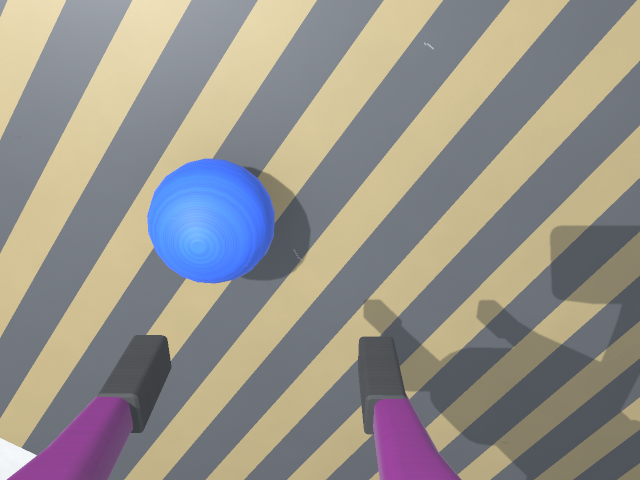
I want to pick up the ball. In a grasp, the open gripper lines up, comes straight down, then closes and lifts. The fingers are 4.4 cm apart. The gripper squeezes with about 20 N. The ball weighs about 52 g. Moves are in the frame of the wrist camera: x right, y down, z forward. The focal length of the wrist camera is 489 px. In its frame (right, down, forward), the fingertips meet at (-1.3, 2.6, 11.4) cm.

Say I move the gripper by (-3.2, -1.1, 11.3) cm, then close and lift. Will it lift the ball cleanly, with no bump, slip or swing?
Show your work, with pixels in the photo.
Open fingertips: (174, 273) and (269, 274)
Their height above the table: 2.7 cm
Way in: clear.
The fingers overlap it by 1.5 cm from their tips.
They only catch its edge, so the first finger pushes it aside.
Answer: No.

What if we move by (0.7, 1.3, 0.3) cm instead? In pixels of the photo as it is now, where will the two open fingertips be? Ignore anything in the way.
(203, 401) and (387, 402)

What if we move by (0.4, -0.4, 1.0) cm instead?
(199, 327) and (372, 328)
